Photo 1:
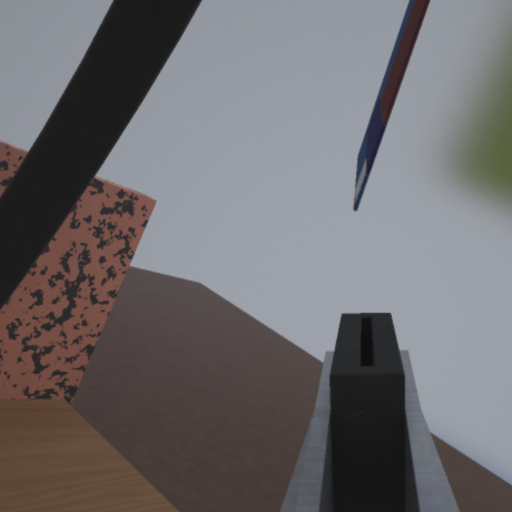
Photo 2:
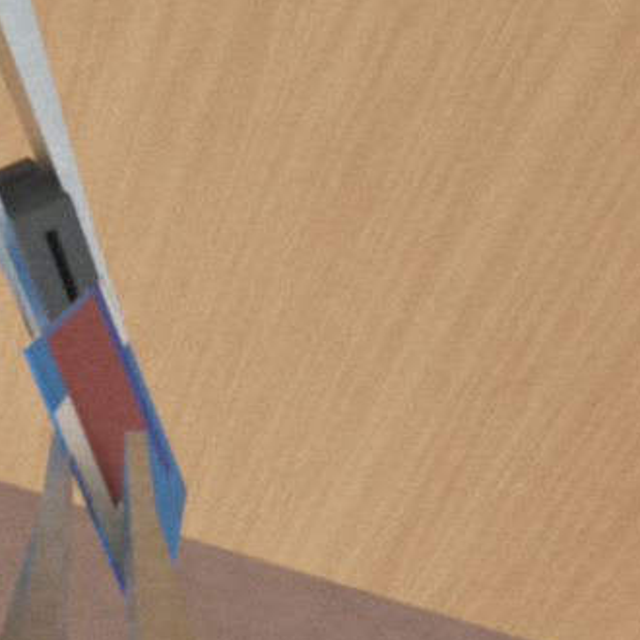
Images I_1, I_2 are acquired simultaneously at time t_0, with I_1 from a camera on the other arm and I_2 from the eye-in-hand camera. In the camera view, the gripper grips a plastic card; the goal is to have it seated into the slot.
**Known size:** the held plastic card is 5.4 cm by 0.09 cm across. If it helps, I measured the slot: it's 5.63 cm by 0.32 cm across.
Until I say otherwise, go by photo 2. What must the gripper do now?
Tilt the plastic card's back end 24 degrees right and 8 degrees down in the image, pivoting on its leading end. Roll it 2 degrees clockwise, as seen from its back end. Shift the plastic card 2.5 mm left and 1.5 mm up in the image. Then push it straight in.
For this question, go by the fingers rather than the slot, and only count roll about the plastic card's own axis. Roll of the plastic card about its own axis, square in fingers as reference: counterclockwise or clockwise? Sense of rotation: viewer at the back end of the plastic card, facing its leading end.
counterclockwise
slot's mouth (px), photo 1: x=366, y=337
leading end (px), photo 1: x=357, y=179
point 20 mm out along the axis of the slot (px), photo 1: x=365, y=264
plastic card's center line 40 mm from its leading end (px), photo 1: x=412, y=18
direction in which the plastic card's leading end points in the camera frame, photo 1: [-0.32, 0.83, 0.45]
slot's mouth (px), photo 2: x=85, y=327
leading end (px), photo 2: x=144, y=386
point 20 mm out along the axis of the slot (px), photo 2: x=107, y=351
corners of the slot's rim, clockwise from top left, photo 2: x=44, y=233, x=56, y=228, x=123, y=413, x=112, y=418
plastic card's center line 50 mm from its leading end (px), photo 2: x=118, y=445
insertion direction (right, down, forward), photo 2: [-0.26, -0.36, 0.90]
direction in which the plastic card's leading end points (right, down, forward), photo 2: [0.16, -0.24, 0.96]
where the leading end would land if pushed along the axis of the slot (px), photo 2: x=94, y=332
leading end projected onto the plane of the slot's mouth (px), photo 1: x=360, y=335
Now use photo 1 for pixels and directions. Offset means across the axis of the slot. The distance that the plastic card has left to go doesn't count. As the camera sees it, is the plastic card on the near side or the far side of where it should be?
the far side
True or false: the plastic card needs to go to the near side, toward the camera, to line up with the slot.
True
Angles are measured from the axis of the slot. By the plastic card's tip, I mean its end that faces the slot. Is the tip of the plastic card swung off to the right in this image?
No.
